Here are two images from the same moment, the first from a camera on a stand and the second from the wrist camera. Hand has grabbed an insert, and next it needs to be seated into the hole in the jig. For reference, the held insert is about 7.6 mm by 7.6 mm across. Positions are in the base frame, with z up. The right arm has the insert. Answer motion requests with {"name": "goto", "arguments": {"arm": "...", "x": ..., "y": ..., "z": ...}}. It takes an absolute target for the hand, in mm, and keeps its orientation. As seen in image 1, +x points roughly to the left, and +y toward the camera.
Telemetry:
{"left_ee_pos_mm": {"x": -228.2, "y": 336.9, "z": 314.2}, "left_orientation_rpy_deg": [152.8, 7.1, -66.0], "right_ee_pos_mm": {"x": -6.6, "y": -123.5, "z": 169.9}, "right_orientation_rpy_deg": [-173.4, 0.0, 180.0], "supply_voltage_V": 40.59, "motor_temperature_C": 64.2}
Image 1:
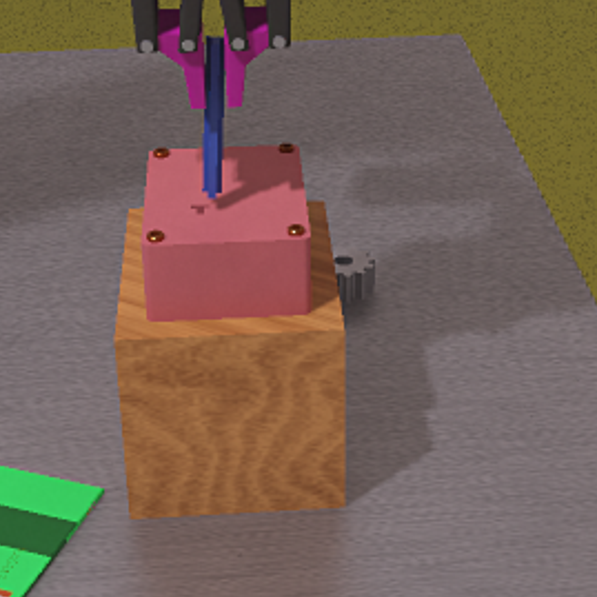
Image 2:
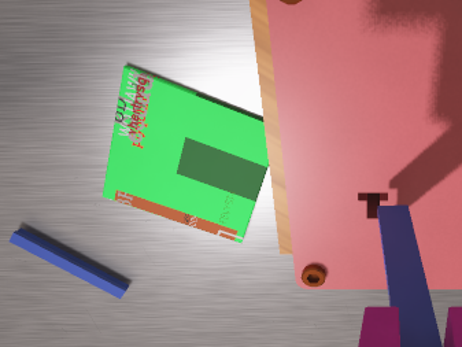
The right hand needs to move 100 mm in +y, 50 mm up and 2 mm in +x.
{"name": "goto", "arguments": {"arm": "right", "x": -4.6, "y": -23.5, "z": 219.9}}
